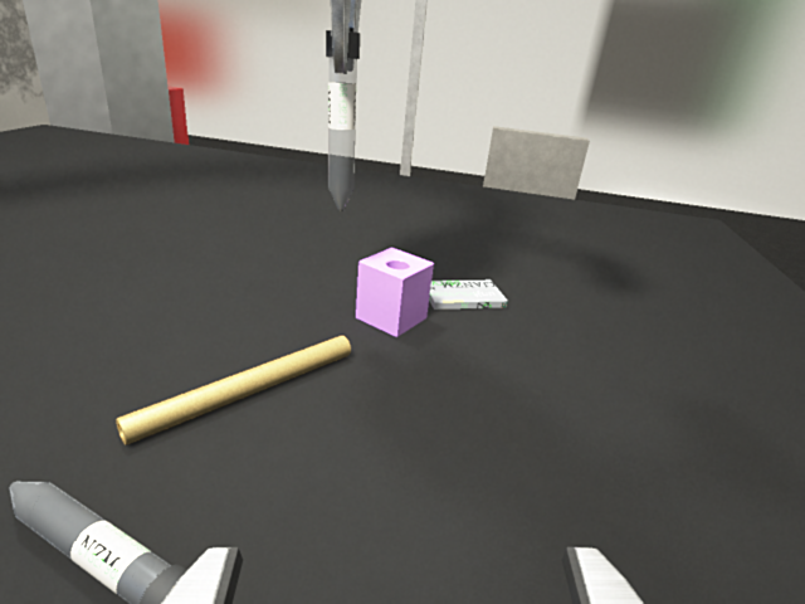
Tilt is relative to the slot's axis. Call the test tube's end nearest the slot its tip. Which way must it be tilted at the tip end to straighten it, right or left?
left
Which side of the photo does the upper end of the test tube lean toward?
The left.
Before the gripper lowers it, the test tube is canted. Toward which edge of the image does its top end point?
Left
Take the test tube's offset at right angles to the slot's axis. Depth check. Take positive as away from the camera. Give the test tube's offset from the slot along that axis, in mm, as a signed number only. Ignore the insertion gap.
-16.4
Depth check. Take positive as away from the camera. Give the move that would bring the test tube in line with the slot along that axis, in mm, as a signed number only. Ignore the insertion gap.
+16.4
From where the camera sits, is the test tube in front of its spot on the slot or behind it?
in front
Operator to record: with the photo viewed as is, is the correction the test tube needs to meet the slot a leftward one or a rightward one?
Rightward
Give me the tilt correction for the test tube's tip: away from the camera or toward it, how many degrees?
Away from the camera, 4°
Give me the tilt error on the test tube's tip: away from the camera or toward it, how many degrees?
Toward the camera, 4°
